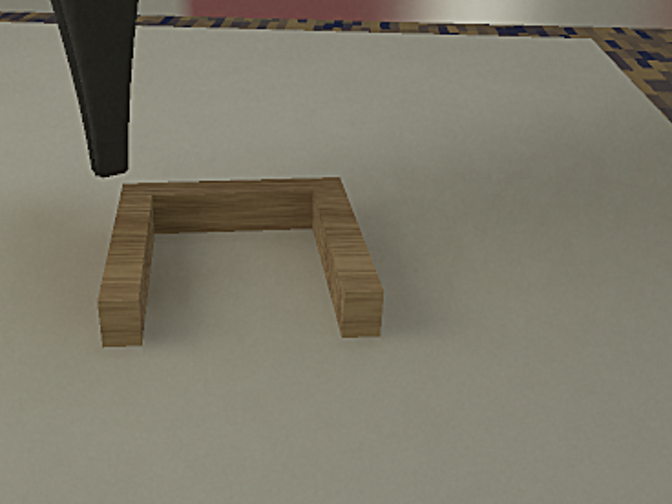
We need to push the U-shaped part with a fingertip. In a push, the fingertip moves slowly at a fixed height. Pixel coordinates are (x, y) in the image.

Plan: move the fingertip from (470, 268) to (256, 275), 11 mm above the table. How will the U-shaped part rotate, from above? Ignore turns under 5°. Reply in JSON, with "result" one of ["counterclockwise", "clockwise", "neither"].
{"result": "clockwise"}
